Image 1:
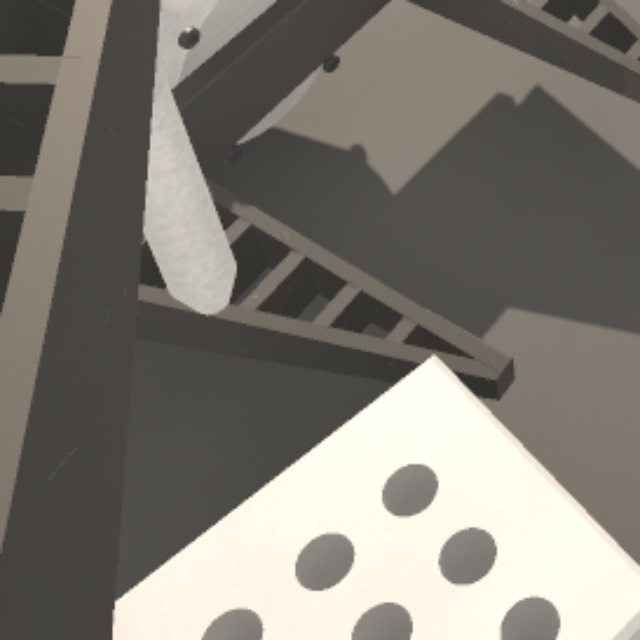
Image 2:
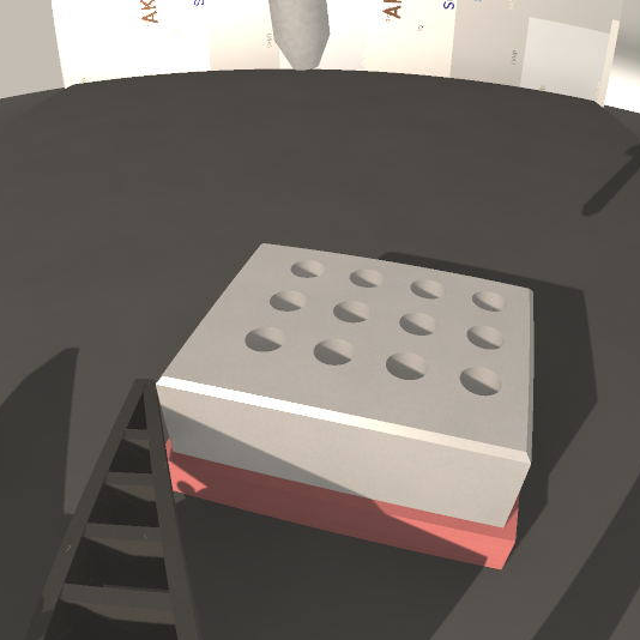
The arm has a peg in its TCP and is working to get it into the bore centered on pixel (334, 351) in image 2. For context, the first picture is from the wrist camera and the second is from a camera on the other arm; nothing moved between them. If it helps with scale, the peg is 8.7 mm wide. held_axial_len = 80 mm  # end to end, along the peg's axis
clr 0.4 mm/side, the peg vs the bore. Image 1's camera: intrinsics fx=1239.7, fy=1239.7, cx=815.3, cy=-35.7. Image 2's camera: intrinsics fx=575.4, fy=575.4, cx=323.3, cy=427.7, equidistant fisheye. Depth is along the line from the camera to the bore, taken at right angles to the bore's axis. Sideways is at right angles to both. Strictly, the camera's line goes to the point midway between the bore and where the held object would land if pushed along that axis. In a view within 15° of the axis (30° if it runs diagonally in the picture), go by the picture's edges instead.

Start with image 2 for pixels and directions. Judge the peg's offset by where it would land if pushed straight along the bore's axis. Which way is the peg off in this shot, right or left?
It's off to the left.

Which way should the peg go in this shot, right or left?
It should go right.

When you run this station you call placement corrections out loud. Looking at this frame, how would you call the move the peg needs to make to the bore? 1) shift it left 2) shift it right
2

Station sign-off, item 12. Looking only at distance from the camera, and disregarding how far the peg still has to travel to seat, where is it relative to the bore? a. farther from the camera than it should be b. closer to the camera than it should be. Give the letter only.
b

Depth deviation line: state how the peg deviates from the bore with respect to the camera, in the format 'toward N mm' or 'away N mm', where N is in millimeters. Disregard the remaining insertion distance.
toward 6.3 mm

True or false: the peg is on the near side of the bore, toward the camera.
True

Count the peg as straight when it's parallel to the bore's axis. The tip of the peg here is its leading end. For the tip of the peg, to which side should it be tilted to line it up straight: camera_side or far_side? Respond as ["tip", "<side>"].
["tip", "camera_side"]

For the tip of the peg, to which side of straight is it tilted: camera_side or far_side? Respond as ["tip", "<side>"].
["tip", "far_side"]

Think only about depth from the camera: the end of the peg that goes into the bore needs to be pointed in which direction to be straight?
Toward the camera

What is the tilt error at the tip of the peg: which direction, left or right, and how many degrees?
Right, 6°

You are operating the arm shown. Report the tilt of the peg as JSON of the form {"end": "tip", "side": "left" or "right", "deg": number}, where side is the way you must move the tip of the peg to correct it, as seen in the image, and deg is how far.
{"end": "tip", "side": "left", "deg": 6}
